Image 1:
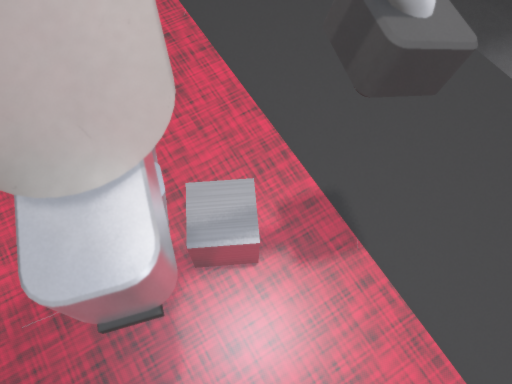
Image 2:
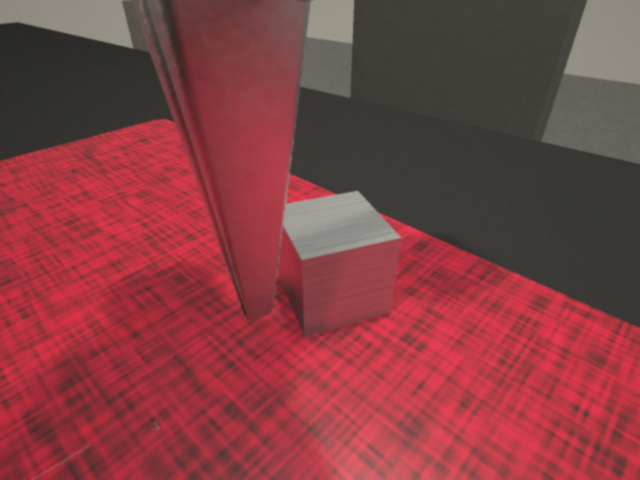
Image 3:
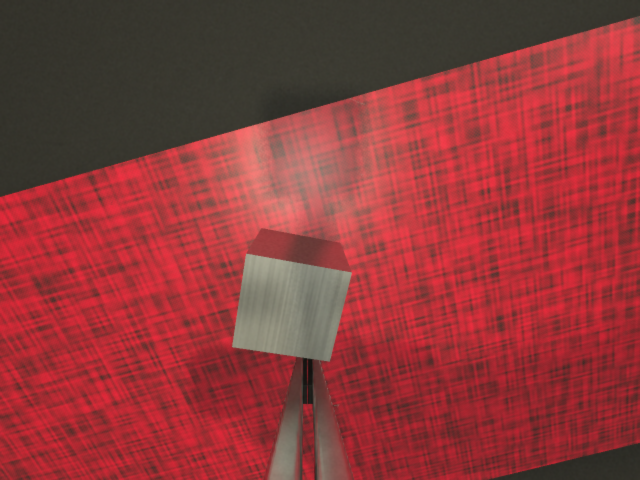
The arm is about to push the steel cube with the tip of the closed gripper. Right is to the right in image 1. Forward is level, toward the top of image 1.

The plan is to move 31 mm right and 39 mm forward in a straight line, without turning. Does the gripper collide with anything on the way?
Yes.
